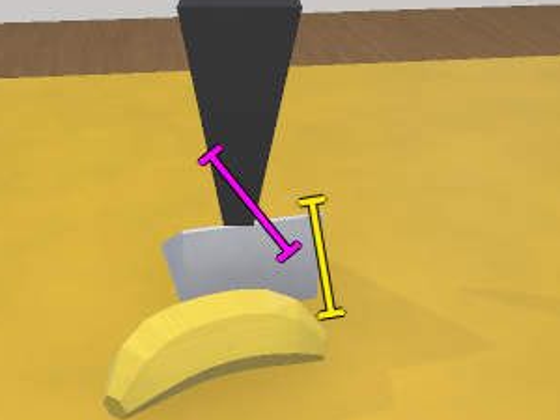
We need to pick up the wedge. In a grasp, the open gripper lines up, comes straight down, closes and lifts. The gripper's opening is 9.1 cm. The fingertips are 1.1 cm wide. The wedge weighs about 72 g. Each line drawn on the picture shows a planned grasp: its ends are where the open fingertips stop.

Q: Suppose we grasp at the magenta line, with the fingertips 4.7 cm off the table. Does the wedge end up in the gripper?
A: No.
